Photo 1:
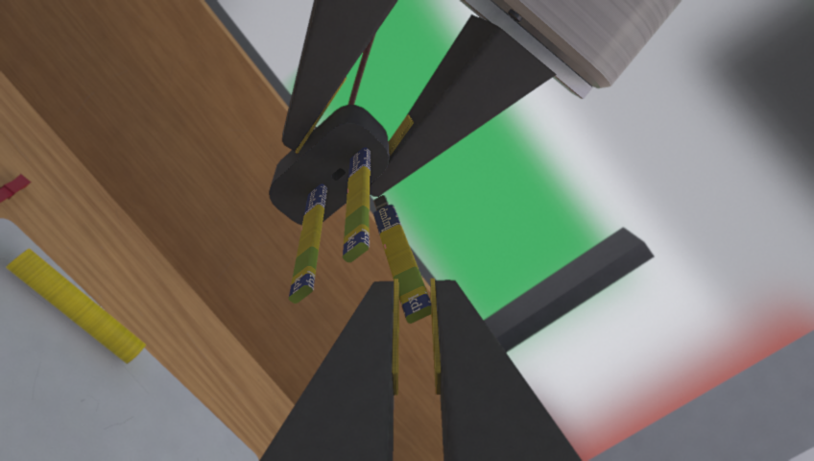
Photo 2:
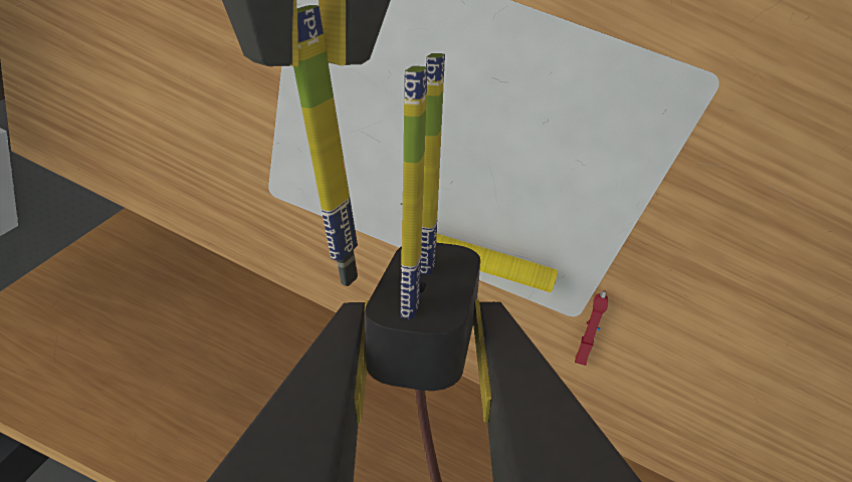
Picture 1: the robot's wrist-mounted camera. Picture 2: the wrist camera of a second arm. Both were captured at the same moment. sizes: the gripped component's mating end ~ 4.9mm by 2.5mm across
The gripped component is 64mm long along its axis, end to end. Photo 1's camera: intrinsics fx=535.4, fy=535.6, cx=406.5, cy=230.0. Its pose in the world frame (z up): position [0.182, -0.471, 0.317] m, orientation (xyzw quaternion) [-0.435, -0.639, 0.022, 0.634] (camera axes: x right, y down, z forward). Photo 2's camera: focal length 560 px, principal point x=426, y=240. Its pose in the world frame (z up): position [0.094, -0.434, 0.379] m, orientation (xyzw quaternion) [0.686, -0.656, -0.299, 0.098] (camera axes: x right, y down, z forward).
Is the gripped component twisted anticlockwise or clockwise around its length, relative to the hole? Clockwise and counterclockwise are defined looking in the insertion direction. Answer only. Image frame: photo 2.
Clockwise
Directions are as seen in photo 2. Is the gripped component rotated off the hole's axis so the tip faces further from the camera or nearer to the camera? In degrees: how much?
7 degrees further
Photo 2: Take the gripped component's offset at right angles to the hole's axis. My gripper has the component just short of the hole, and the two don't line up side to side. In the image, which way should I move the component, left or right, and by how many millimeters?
Right, 18 mm
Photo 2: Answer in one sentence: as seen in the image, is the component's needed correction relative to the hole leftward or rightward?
Its needed correction is rightward.
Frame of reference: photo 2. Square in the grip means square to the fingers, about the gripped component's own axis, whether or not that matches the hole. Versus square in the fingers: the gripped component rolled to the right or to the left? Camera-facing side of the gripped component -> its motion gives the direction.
Right
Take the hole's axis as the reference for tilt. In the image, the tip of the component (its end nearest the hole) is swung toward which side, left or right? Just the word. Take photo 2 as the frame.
right
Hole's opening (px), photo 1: x=338, y=174
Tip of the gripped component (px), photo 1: x=379, y=199
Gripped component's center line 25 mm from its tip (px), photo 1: x=392, y=236
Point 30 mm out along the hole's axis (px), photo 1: x=333, y=222
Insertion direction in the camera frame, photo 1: [-0.05, -0.58, 0.81]
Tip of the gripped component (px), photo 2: x=349, y=280
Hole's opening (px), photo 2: x=419, y=287
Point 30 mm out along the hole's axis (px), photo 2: x=423, y=174
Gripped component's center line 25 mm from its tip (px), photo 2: x=334, y=192
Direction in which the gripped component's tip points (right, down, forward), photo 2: [0.07, 0.83, 0.55]
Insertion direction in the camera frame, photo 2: [-0.03, 0.90, 0.43]
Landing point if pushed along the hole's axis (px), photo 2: x=349, y=287
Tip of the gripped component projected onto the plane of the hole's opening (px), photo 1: x=379, y=196
